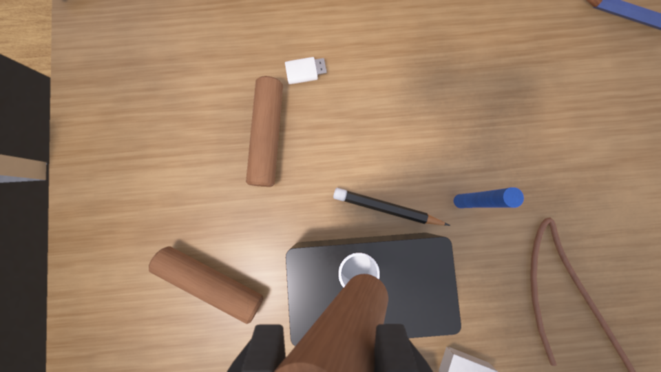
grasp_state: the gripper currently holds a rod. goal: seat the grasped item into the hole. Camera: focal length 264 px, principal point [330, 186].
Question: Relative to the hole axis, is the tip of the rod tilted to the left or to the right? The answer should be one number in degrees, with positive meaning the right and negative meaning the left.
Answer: 16

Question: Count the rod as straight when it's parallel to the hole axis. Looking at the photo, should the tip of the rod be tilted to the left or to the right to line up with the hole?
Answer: To the left.

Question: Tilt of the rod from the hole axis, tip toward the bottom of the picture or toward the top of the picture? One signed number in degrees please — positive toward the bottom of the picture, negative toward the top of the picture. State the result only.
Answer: 0

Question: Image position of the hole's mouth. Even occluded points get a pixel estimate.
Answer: [359, 274]

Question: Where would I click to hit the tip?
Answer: [366, 295]

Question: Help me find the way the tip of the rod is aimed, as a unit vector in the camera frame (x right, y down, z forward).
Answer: [0.28, 0.09, 0.96]

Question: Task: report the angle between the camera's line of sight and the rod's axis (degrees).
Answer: 19 degrees

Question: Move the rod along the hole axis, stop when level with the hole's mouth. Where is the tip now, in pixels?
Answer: [357, 274]

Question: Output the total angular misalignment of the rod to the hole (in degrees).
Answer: 16 degrees
